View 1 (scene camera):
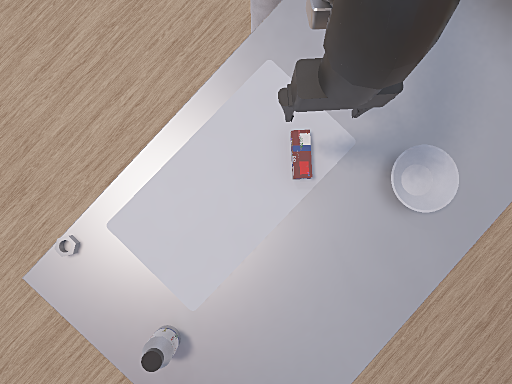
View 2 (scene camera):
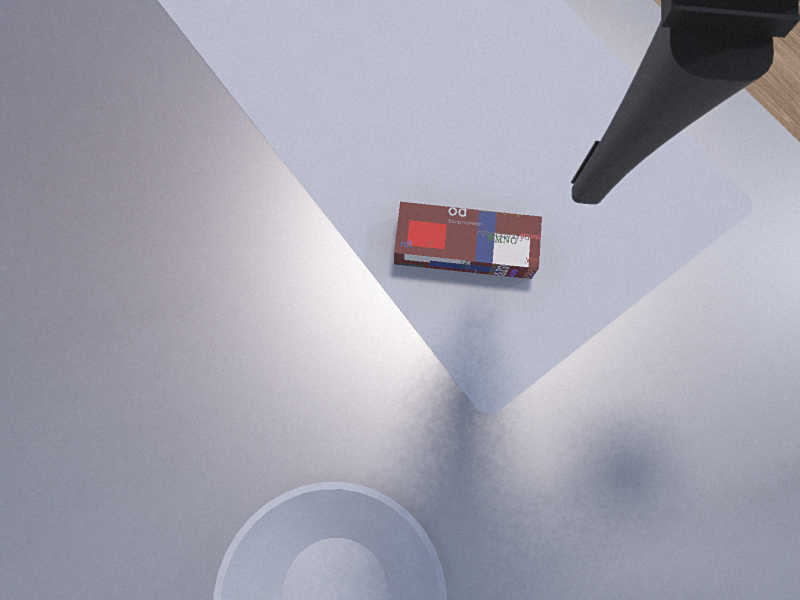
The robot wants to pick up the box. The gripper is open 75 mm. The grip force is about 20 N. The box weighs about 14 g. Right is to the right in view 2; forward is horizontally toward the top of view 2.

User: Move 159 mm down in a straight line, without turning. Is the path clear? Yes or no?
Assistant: Yes
